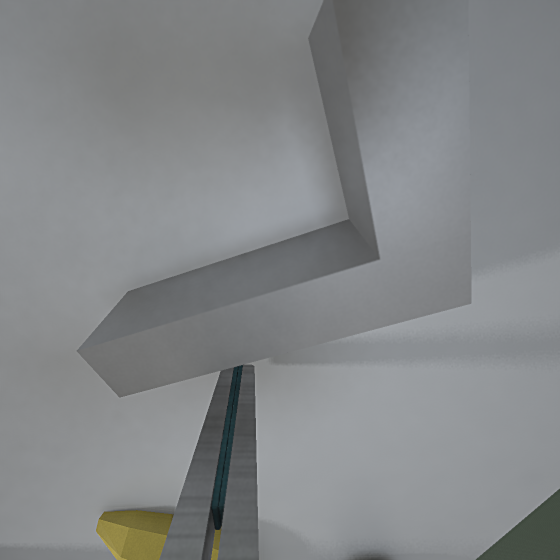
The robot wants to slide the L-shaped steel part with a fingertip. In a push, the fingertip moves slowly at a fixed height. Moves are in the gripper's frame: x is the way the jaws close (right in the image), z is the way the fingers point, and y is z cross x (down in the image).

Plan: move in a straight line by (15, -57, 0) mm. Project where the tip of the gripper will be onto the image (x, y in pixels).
(289, 220)

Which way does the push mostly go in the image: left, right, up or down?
up

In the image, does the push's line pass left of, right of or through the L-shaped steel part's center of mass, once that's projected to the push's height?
Left of it

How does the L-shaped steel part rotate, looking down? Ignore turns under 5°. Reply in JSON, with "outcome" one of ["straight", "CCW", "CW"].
{"outcome": "CW"}
